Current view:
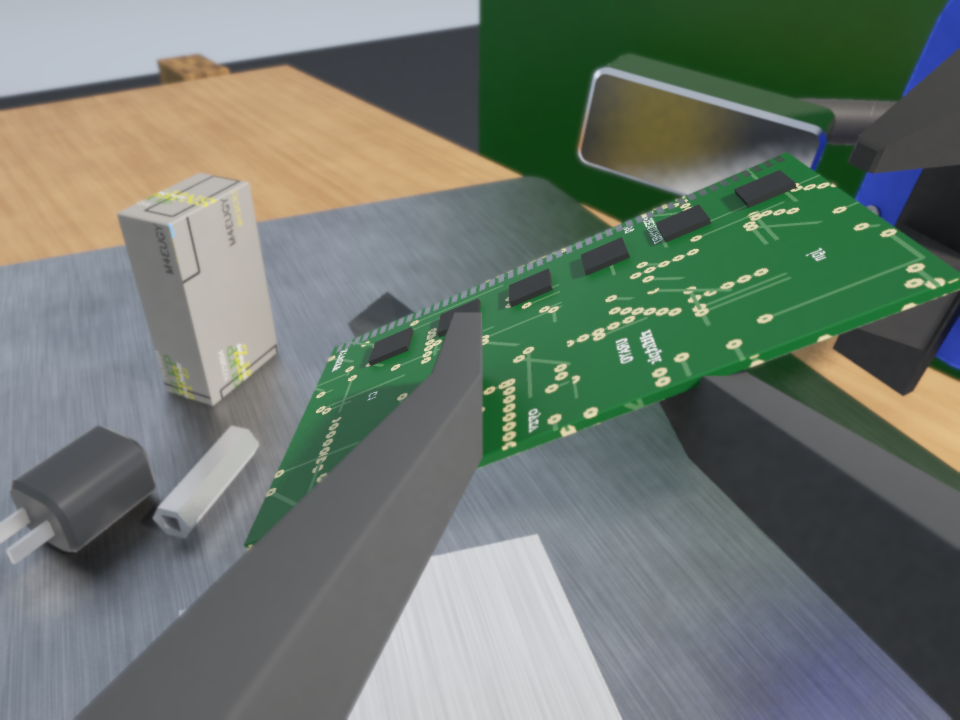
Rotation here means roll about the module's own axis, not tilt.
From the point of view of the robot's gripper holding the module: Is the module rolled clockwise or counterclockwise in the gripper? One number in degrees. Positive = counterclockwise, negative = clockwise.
25.4

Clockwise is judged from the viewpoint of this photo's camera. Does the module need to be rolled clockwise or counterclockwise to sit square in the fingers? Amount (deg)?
clockwise, 25.4°

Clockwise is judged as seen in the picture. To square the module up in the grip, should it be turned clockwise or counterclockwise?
clockwise

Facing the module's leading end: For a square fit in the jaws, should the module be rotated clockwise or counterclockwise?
counterclockwise
